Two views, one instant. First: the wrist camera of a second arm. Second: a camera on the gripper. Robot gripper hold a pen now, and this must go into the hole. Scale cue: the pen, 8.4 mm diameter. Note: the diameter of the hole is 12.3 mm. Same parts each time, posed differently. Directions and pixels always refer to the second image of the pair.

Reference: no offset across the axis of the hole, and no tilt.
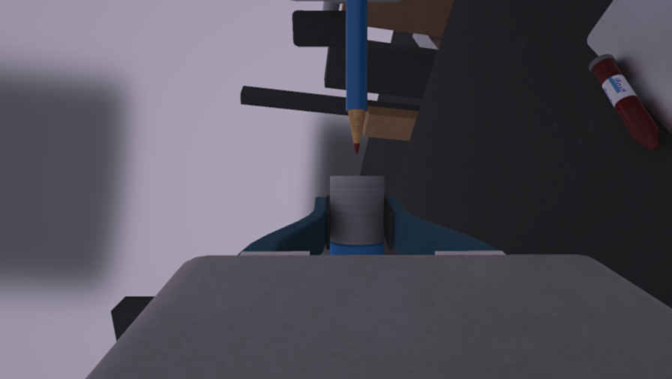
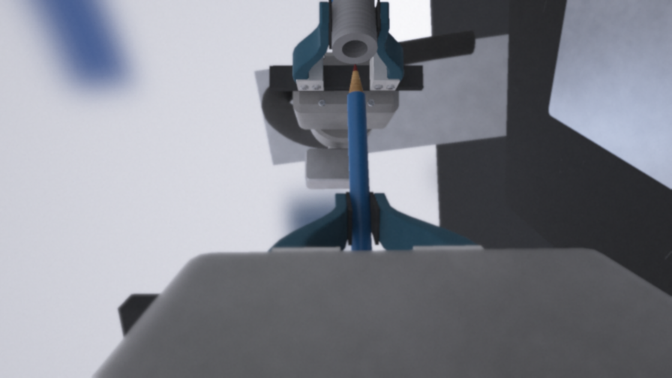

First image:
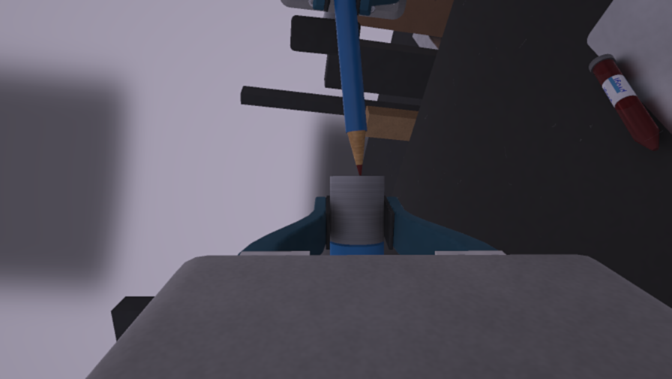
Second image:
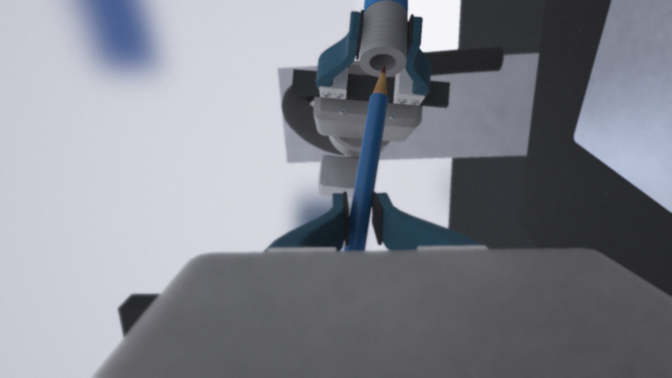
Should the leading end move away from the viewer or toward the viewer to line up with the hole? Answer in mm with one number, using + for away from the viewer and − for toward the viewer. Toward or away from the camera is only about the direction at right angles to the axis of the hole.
-2.6
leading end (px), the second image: [384, 66]
